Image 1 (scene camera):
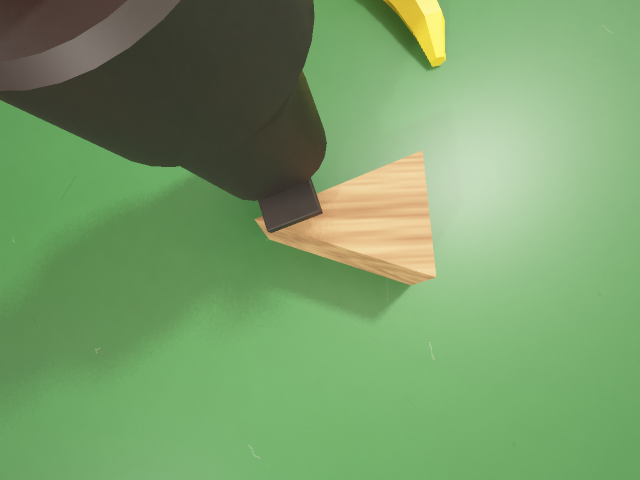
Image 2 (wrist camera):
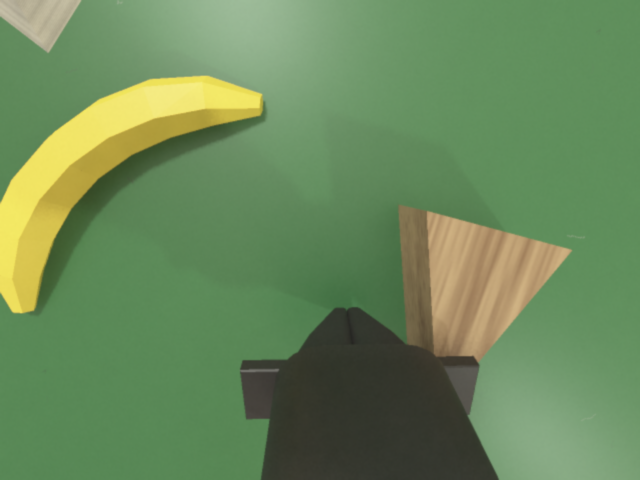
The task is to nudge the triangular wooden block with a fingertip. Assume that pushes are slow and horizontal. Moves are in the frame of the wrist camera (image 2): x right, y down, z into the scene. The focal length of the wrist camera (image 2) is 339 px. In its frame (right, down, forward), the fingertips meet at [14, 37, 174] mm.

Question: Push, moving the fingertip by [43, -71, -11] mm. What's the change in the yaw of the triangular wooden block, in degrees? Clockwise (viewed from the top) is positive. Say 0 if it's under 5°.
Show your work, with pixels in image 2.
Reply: The push goes from [346, 312] to [437, 169].
In image 2, it goes mostly up.
The center of mass is at [454, 278]. Projected to the push's height, it's at [440, 269].
The push's line passes left of the center of mass.
Pushing up, left of the center of mass, turns it clockwise.
Answer: 21

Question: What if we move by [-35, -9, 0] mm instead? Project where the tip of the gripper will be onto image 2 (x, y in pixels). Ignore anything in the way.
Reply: [278, 296]

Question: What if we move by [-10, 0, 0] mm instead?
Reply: [327, 312]
